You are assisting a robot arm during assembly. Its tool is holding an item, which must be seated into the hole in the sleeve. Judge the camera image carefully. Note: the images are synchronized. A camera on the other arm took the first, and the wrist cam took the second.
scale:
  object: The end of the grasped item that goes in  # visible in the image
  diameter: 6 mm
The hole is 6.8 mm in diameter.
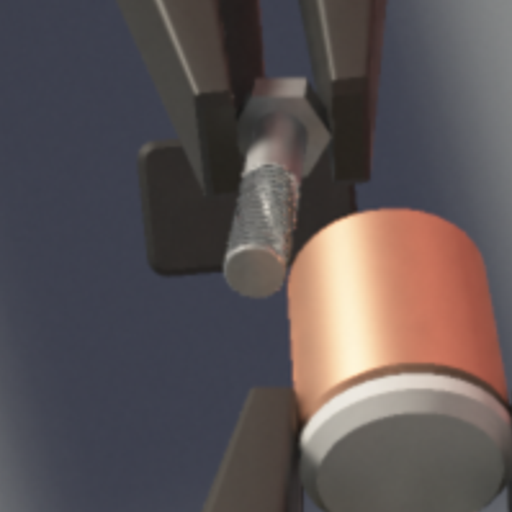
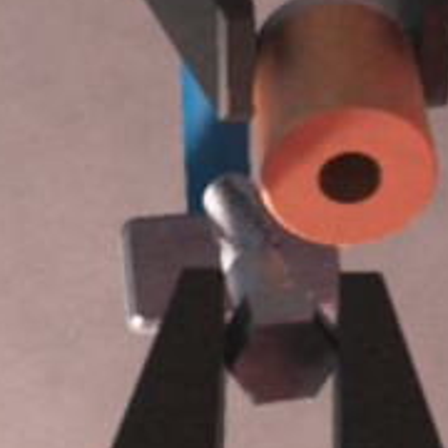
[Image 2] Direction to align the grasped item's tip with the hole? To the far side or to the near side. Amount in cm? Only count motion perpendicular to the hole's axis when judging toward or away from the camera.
0.04 cm to the near side

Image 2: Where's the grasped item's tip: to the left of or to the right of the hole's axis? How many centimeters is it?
1.23 cm left

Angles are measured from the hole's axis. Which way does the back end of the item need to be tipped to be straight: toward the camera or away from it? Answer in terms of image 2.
The back end needs to be tipped away from the camera.

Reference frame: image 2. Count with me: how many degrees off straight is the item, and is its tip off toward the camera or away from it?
9 degrees, away from the camera.

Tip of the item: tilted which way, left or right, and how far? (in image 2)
8° to the left

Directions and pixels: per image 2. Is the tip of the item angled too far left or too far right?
Too far left
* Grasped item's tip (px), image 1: (254, 272)
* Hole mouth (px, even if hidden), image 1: (387, 282)
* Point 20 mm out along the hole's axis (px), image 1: (370, 148)
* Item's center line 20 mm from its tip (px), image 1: (274, 167)
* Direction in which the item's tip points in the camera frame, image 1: [-0.02, 0.58, -0.81]
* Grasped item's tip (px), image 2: (232, 197)
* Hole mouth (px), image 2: (349, 178)
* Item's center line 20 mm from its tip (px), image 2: (264, 296)
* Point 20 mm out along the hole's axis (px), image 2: (368, 306)
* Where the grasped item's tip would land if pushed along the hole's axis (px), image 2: (231, 193)
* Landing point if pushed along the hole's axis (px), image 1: (255, 278)

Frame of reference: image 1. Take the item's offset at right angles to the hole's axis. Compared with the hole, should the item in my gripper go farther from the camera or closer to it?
It should go farther from the camera.

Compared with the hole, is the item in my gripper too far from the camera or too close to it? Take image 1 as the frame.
It's too close to the camera.
